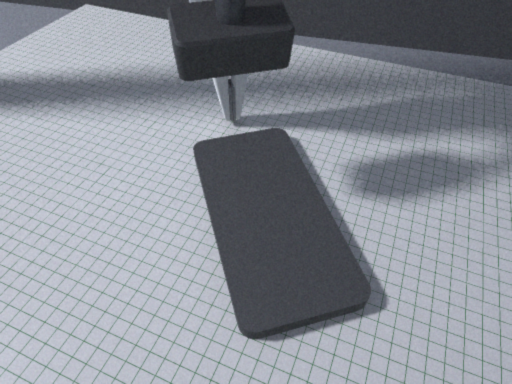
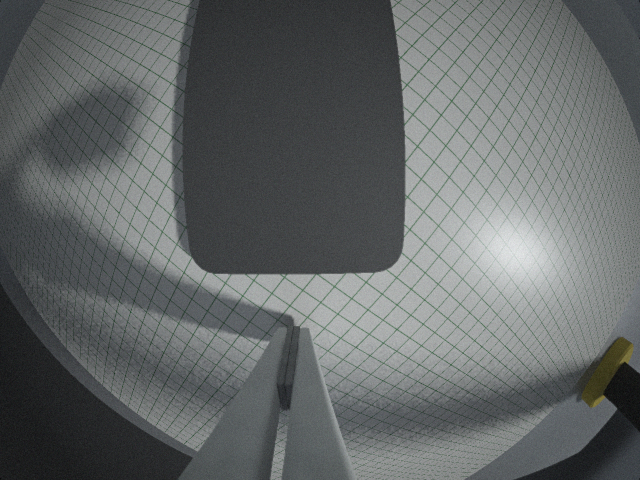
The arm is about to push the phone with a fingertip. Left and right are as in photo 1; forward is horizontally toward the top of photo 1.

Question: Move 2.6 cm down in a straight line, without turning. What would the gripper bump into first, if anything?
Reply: The table
